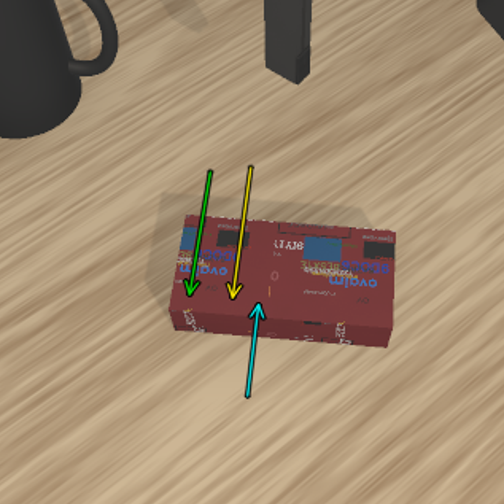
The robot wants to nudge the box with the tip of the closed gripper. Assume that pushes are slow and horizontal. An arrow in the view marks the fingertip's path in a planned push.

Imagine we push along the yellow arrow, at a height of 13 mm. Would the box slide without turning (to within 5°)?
No.
